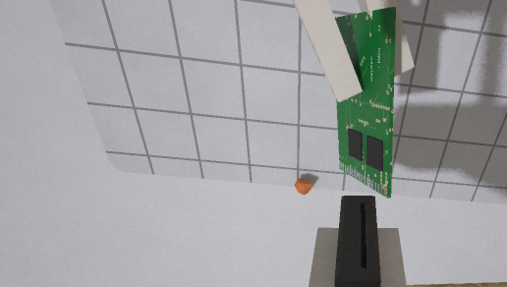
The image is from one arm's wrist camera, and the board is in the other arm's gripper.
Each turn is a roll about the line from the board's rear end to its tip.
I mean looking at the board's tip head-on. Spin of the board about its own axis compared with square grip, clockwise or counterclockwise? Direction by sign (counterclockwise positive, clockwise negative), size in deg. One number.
-21
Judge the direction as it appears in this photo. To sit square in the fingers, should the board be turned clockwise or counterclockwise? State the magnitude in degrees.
clockwise, 21 deg
